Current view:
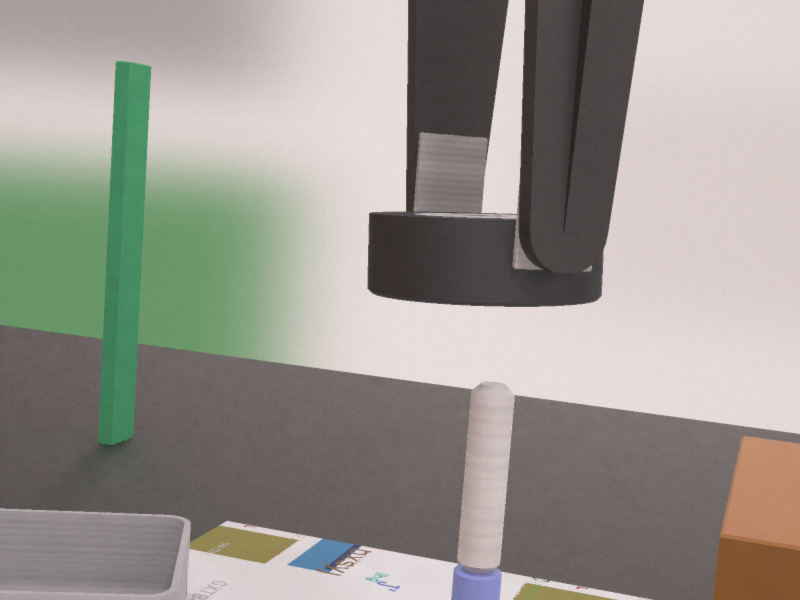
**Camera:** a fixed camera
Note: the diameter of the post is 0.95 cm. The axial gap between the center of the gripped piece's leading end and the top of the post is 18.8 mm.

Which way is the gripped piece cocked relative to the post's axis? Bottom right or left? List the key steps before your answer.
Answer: Bottom at (483, 294)
10 mm back along its center line: (485, 249)
If it were straight, that would be at (487, 249)
The difference has a component of 2.3 px left
At about 4.54 px/mm, that's 2.3 / 4.54 = 0.5 mm
Its upper end leans asin(0.5 / 10) = 3° that way, so its bottom points right
=> right
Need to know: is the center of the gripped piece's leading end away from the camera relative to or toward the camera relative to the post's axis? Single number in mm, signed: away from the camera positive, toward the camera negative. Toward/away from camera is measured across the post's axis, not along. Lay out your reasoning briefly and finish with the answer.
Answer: Bottom at (483, 294), post at (493, 384)
Gap along the axis ≈ 18.8 mm
Pushed straight on, it lands at (476, 377)
Its miss has a component of 4.7 px away from the camera
Scale that way ≈ 0.81 px/mm
Offset = 4.7 / 0.81 = 5.8 mm
=> 5.8
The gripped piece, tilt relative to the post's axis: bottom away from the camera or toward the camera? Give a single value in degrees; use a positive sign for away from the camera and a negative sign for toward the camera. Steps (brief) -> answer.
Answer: If it were straight, the gripped piece would be seen about 84° from end-on
It's seen about 85° from end-on
Its upper end leans 85 - 84 = 1° away from the camera, so its bottom points toward the camera
=> -1
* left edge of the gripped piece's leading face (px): (368, 290)
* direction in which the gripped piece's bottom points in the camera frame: [-0.03, 0.99, 0.10]
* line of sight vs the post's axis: 80°
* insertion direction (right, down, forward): [-0.07, 0.99, 0.12]
